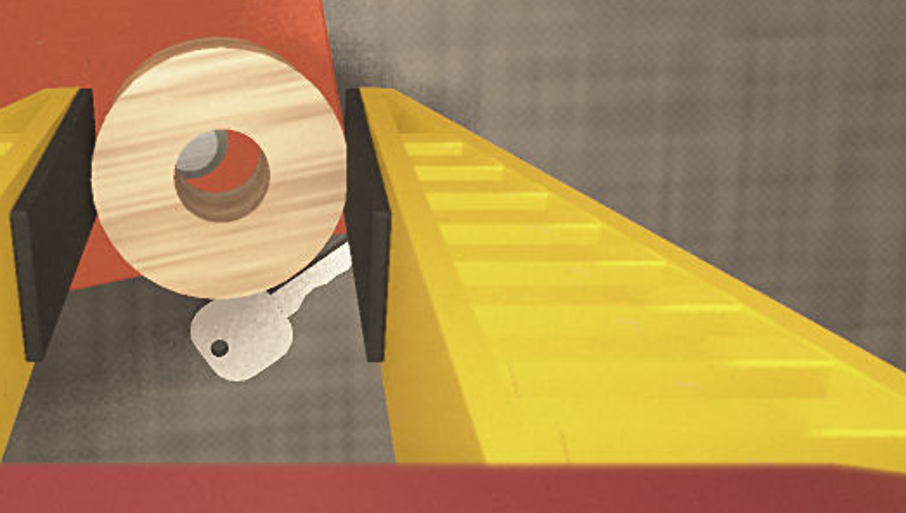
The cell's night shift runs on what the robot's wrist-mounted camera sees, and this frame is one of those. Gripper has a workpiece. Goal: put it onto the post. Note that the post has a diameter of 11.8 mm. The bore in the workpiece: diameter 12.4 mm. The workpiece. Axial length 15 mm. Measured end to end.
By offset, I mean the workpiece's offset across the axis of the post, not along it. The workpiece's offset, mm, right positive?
4 mm
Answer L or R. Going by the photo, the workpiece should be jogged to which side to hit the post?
L
